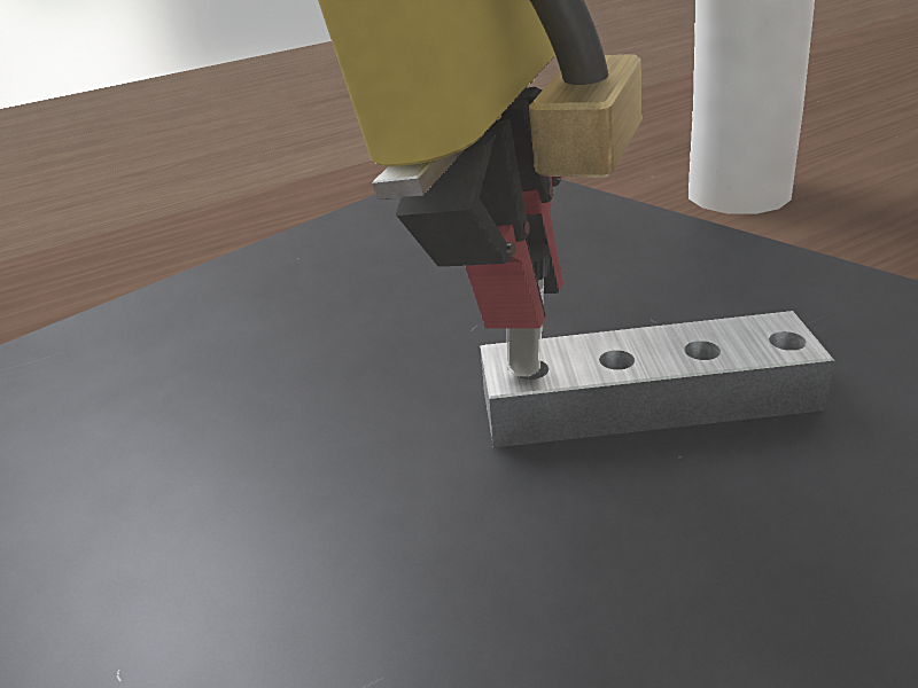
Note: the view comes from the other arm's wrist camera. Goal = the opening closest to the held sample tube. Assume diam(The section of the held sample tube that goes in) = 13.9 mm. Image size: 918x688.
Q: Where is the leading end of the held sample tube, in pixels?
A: (523, 367)
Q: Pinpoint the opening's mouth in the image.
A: (531, 369)
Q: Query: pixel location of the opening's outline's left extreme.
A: (513, 370)
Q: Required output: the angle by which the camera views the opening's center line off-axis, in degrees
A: 55.3 degrees
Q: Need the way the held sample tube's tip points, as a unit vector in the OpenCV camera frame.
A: [0.03, 0.80, 0.60]
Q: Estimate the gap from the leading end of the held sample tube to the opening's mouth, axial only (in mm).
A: 3 mm
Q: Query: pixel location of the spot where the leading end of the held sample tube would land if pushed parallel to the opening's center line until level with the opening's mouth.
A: (523, 372)
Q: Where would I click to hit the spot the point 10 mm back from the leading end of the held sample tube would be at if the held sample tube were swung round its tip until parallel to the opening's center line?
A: (522, 346)
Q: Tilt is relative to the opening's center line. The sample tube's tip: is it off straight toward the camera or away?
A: Away, by 4.4°.
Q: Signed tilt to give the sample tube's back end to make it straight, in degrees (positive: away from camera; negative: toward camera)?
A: +4.4°
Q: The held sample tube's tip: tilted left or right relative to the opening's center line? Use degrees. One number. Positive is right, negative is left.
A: -3.4
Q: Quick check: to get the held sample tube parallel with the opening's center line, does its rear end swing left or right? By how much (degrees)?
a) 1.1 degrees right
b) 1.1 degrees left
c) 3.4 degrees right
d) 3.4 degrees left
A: d
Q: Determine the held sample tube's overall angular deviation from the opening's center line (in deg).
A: 5.5 degrees
